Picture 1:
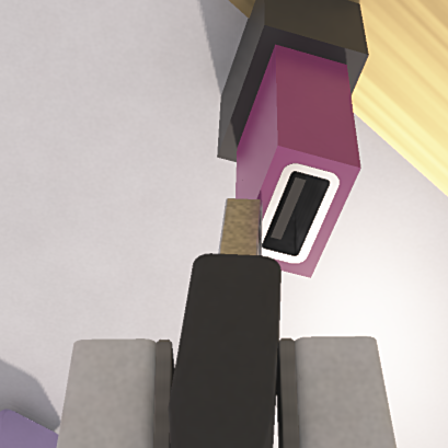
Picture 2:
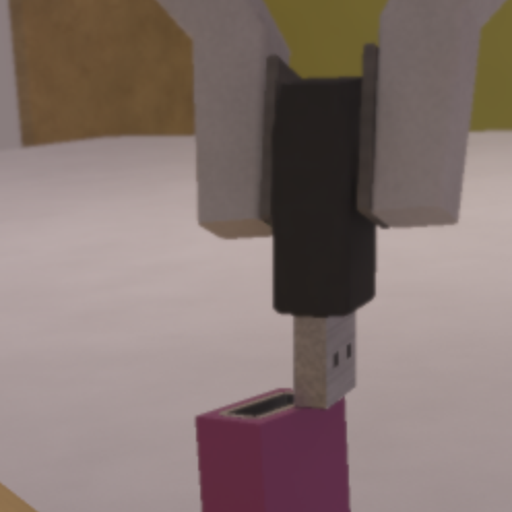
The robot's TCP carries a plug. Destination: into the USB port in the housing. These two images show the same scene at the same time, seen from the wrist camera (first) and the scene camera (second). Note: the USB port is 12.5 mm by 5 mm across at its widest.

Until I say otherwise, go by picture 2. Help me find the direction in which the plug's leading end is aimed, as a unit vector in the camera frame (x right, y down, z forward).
[0.05, 0.96, 0.28]
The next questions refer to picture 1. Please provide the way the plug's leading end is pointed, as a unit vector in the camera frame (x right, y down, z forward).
[0.07, -0.56, 0.82]
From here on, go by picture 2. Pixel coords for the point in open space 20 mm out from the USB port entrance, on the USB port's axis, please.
[261, 250]
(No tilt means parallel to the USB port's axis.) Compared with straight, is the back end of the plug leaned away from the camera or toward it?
Toward the camera
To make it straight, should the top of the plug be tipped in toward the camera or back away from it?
It should be tipped 2 degrees back away from the camera.
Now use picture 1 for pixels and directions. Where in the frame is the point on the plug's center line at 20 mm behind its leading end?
[231, 347]
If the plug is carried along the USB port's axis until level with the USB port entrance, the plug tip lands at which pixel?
[244, 235]
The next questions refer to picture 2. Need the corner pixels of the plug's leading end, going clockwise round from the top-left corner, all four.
[293, 407], [323, 385], [356, 388], [327, 410]
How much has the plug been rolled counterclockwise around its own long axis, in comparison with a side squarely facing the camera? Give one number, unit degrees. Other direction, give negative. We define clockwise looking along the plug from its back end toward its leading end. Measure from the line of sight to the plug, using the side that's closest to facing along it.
-19
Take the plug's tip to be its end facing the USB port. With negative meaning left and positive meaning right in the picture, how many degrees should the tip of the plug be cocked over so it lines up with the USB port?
3°
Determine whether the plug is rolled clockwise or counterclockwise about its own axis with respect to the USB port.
Counterclockwise
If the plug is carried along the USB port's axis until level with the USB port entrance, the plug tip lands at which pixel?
[325, 400]
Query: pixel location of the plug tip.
[325, 397]
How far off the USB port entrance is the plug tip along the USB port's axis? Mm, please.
0.3 mm
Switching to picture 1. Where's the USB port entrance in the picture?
[295, 214]
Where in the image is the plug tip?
[244, 237]
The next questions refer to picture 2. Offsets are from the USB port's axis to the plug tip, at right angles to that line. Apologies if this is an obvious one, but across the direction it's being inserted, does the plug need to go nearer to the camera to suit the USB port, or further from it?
nearer
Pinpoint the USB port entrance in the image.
[270, 405]
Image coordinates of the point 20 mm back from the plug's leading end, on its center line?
[324, 243]
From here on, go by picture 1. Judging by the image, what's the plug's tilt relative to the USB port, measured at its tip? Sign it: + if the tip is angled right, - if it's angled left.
3°
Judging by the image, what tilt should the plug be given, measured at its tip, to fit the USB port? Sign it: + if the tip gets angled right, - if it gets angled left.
-3°
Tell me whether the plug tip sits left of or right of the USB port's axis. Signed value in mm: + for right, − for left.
-6.3
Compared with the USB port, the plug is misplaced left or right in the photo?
Left
